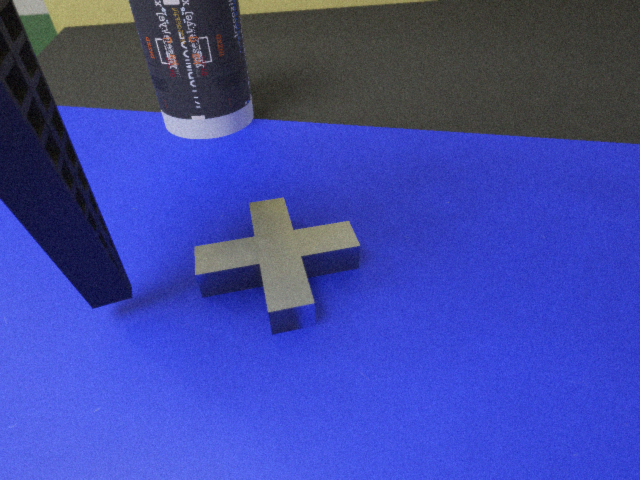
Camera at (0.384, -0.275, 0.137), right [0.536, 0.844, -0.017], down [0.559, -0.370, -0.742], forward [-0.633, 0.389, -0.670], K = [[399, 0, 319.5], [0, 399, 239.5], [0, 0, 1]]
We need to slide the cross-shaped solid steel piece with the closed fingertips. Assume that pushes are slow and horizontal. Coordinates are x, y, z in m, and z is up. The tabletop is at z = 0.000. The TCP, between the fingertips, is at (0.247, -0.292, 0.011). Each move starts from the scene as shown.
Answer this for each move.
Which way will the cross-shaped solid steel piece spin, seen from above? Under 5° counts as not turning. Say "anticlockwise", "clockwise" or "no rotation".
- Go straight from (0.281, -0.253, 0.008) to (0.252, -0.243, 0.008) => clockwise
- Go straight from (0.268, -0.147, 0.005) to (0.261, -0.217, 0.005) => no rotation
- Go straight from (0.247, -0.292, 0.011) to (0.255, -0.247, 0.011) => no rotation
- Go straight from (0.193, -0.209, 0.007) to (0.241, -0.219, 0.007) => no rotation
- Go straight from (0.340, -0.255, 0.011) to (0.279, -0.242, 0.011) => clockwise
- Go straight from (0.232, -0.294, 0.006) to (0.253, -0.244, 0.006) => no rotation
